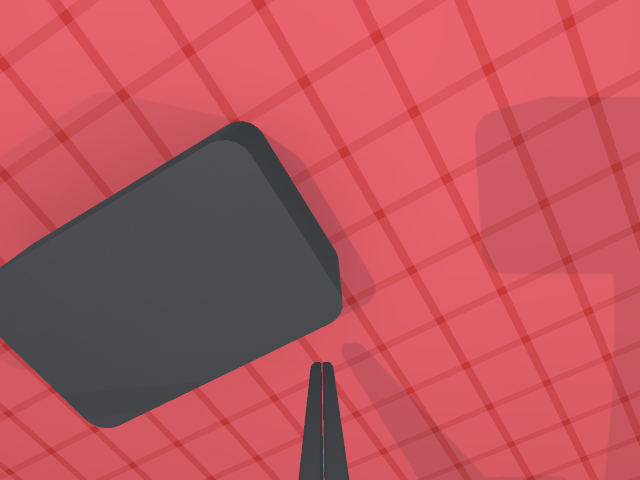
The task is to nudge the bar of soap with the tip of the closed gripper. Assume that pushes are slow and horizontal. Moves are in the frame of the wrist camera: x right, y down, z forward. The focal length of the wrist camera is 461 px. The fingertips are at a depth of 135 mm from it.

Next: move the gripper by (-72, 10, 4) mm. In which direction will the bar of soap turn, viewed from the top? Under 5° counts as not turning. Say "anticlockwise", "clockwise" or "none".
clockwise
